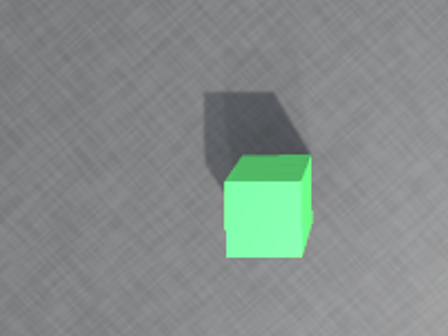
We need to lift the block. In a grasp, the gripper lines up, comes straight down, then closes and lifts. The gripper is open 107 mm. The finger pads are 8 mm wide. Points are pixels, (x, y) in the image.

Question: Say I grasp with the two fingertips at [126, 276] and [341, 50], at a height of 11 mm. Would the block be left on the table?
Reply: Yes.
